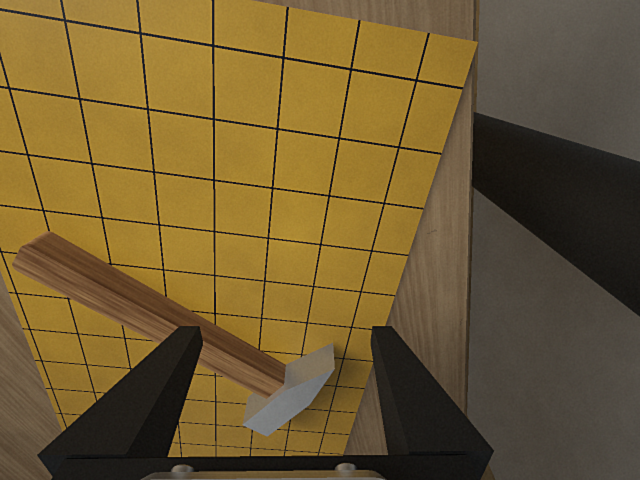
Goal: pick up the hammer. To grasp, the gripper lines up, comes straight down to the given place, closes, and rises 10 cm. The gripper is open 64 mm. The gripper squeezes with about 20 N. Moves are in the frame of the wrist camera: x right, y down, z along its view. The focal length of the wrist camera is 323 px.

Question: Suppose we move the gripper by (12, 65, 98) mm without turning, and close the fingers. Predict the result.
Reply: A finger hits the hammer on the way in.

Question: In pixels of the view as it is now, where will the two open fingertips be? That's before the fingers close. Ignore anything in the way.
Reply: (271, 387) and (365, 386)

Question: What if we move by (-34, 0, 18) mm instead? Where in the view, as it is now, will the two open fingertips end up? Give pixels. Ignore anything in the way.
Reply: (137, 322) and (285, 321)

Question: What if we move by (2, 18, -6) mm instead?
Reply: (199, 389) and (378, 388)

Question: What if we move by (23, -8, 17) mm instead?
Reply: (270, 304) and (418, 304)

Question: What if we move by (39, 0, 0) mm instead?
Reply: (304, 334) and (473, 334)

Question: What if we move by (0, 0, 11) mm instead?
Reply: (210, 326) and (366, 326)

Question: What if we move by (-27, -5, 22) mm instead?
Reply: (159, 308) and (303, 308)
